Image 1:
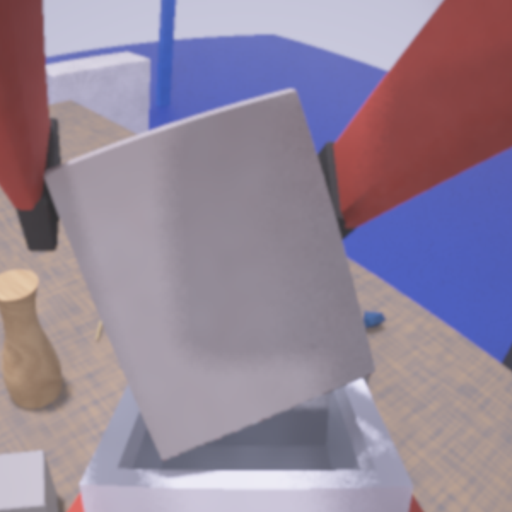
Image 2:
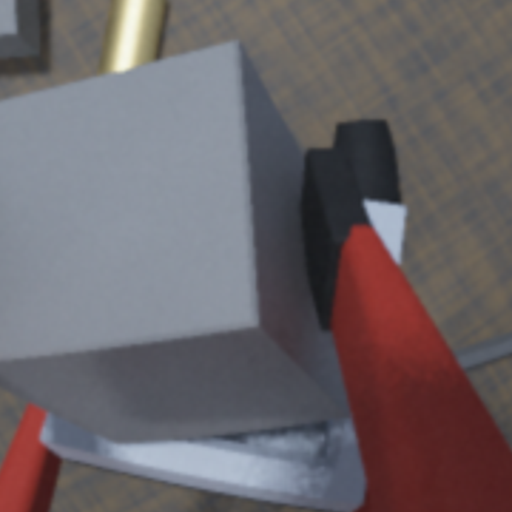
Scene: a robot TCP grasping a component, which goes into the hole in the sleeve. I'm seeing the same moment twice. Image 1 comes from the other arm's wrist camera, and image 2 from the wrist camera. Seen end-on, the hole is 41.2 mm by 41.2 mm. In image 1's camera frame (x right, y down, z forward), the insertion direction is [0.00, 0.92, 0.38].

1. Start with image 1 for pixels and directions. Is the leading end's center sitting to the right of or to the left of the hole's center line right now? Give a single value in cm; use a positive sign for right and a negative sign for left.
0.0

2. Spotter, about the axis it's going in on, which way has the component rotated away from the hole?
Counterclockwise

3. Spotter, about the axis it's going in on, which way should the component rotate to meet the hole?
Clockwise

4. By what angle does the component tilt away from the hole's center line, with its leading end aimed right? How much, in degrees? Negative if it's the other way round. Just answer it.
+18

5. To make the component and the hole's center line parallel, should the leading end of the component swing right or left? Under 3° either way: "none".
Left

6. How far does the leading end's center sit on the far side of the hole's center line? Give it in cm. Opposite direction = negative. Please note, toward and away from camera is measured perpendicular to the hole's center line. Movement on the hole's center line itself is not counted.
-0.2

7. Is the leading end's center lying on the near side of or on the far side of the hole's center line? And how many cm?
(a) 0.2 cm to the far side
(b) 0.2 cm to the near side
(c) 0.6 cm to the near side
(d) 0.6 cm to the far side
b

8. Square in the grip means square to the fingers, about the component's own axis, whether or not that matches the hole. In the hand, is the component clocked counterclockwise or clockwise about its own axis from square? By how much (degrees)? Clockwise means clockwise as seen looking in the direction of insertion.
Clockwise, 1°

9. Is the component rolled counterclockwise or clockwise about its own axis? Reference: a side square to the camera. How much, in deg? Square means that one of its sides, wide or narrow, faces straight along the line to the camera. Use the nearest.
Counterclockwise, 7°

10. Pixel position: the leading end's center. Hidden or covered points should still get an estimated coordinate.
(245, 379)

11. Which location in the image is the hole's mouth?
(246, 412)

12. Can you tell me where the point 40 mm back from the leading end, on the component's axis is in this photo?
(176, 184)

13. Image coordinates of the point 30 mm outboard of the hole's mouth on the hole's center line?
(247, 269)

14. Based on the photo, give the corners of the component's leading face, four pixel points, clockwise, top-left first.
(149, 383), (300, 323), (372, 374), (166, 459)

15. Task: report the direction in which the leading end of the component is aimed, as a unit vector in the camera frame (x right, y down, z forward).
[0.31, 0.87, 0.38]

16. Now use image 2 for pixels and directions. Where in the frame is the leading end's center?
(226, 323)

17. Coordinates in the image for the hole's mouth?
(231, 324)

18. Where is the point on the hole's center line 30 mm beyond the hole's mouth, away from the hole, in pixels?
(228, 267)

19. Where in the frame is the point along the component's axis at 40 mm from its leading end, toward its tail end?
(127, 228)

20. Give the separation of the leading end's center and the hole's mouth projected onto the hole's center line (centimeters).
0.8 cm

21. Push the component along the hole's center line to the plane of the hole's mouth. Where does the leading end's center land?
(227, 336)

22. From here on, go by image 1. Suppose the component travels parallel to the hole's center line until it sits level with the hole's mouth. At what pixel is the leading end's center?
(245, 417)

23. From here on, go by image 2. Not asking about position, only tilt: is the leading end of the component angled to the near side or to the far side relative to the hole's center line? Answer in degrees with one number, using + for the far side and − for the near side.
-4

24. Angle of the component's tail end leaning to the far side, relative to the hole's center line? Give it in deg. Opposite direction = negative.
+4
